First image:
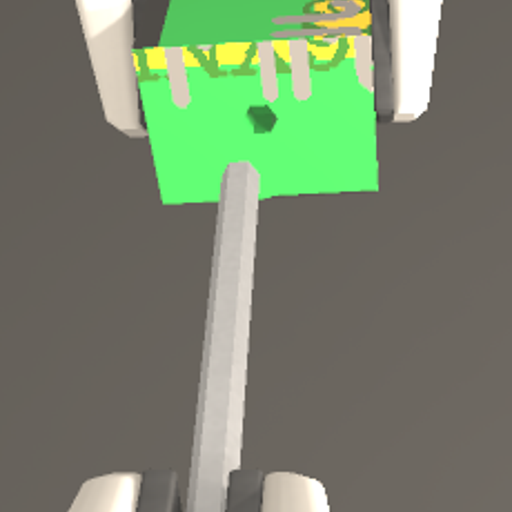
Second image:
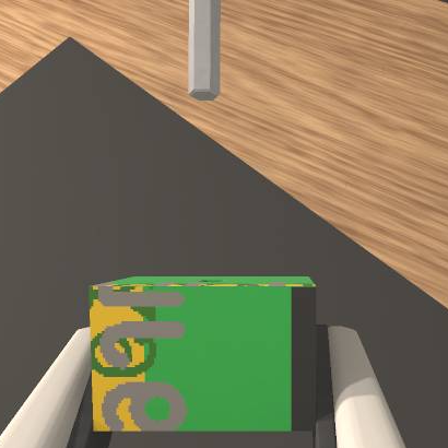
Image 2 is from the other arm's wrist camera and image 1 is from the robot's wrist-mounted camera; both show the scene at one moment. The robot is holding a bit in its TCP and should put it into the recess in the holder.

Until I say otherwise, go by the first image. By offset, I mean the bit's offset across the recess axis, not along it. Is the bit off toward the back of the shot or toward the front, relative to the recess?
Toward the front
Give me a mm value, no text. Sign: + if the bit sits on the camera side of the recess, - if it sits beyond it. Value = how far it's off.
5.7
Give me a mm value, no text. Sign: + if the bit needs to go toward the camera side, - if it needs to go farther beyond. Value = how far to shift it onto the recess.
-5.7
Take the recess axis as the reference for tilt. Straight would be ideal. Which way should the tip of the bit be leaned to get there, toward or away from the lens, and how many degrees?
Away from the lens, 6.1°
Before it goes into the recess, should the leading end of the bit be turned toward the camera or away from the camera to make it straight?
away
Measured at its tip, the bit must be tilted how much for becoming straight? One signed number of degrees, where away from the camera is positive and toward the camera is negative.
+6.1°
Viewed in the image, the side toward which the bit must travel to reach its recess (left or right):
Right
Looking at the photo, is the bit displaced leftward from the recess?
Yes
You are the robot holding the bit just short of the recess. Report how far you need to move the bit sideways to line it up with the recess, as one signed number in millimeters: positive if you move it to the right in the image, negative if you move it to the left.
+1.3 mm
